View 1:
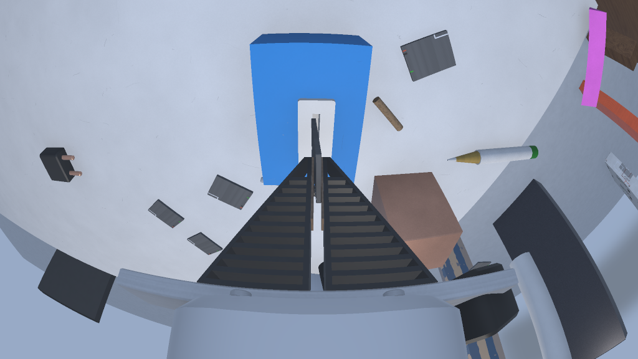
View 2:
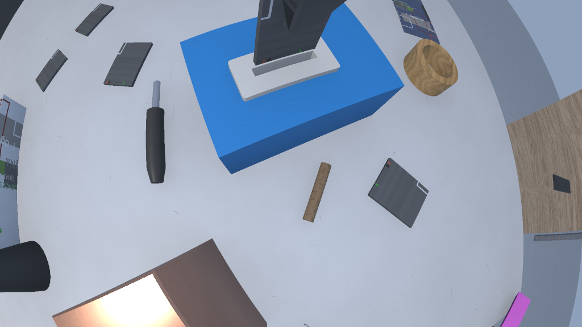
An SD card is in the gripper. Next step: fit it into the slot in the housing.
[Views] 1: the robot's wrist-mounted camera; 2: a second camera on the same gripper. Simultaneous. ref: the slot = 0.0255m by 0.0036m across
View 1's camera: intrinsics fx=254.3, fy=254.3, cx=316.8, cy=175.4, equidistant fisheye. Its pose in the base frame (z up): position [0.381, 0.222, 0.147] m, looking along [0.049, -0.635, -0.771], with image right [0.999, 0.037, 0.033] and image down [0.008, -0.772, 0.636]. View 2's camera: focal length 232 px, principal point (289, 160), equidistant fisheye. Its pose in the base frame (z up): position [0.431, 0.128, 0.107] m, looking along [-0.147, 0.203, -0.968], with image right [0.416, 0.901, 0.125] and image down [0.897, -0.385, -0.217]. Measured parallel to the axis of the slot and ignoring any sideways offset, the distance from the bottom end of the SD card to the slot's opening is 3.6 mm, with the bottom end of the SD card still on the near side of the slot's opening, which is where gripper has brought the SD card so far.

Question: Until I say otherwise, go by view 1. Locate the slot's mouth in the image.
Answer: (315, 136)
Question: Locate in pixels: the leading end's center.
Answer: (313, 140)
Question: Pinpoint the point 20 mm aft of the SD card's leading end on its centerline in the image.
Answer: (316, 163)
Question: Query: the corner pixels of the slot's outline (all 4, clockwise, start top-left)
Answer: (312, 113), (320, 113), (318, 157), (311, 157)
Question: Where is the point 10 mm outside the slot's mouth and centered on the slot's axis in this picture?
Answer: (316, 147)
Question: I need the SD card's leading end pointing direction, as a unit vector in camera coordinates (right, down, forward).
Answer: [-0.07, -0.60, 0.80]
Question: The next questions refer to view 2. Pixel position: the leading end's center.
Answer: (285, 54)
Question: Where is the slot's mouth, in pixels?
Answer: (285, 62)
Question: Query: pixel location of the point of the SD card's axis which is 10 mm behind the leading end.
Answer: (290, 36)
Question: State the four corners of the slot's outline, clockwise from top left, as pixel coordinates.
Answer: (251, 68), (313, 50), (317, 57), (255, 76)
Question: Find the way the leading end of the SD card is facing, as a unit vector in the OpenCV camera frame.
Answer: [-0.18, 0.20, 0.96]
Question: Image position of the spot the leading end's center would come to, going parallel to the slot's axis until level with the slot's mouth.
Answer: (284, 60)
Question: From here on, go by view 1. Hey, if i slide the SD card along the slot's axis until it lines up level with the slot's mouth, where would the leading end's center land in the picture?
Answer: (313, 136)
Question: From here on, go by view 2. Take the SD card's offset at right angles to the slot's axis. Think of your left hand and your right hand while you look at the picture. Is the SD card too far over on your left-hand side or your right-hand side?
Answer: It's too far over on the left-hand side.
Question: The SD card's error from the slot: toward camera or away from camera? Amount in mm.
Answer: Away from camera, 0.8 mm.
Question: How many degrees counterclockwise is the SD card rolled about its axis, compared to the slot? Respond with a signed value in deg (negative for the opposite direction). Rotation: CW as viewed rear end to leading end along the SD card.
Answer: 2
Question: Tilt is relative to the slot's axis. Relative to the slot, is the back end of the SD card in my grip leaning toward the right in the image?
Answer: Yes
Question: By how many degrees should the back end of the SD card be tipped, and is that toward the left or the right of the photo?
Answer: 3°, toward the left.
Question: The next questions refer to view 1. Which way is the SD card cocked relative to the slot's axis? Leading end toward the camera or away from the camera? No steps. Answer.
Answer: away
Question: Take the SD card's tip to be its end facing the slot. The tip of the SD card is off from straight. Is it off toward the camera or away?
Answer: away
